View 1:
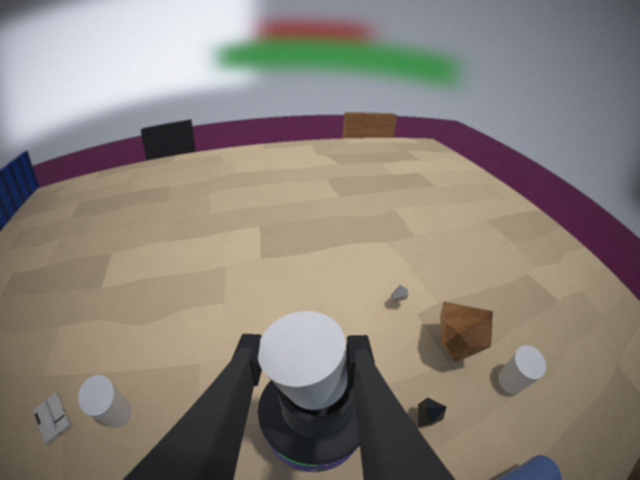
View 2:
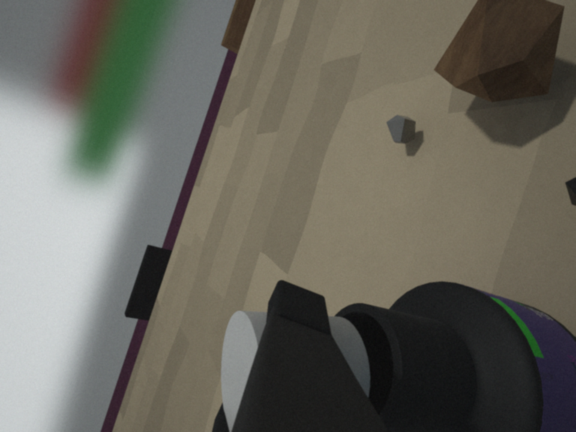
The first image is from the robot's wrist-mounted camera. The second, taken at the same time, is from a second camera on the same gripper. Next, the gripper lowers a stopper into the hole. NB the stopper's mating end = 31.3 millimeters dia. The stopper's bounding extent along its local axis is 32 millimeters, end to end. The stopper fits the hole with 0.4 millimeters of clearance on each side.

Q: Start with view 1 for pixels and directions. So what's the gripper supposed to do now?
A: Tilt the stopper's back end 12° right, pivoting on its leading end. Move the stopper 1 mm right. Then slide it straight in.

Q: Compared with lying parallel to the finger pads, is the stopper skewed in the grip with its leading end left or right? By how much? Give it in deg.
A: 10° right
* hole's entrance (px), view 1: (317, 384)
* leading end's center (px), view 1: (315, 380)
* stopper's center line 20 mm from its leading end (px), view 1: (306, 360)
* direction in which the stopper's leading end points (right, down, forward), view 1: [0.17, 0.78, 0.60]
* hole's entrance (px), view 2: (353, 365)
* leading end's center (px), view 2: (340, 366)
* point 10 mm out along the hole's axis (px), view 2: (327, 362)
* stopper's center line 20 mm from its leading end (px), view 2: (279, 371)
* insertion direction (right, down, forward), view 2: [0.83, 0.29, 0.47]
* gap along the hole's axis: 4 mm
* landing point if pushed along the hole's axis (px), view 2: (351, 368)
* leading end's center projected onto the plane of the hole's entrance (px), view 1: (315, 384)
